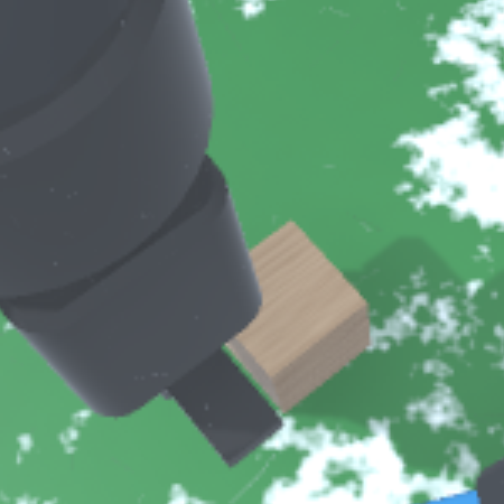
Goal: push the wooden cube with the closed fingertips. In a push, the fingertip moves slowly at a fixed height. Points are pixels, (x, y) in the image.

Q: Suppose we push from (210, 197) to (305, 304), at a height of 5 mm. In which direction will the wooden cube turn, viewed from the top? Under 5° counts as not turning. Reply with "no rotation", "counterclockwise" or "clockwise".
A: clockwise
